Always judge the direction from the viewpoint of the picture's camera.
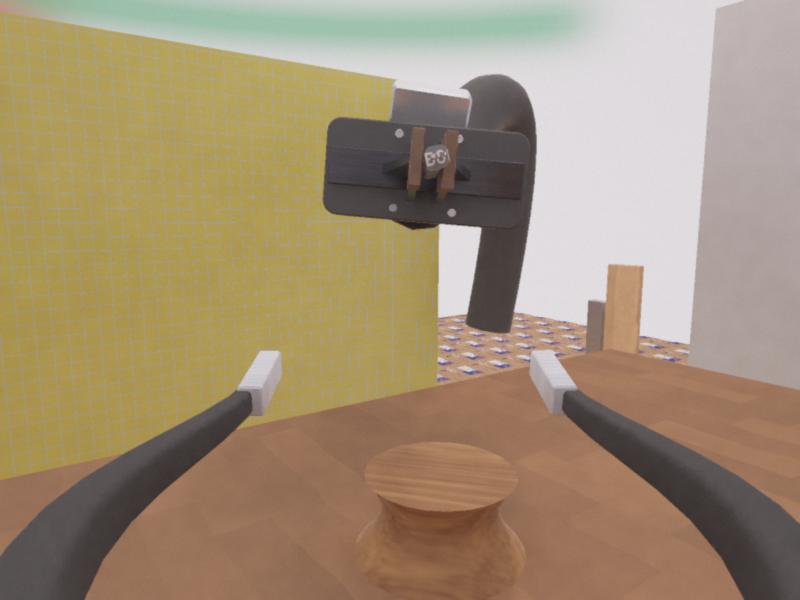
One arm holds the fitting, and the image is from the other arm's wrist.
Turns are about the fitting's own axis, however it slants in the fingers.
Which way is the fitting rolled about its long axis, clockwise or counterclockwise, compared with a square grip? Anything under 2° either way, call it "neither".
counterclockwise
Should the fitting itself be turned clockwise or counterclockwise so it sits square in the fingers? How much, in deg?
clockwise, 17°
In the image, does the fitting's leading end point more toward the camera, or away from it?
toward
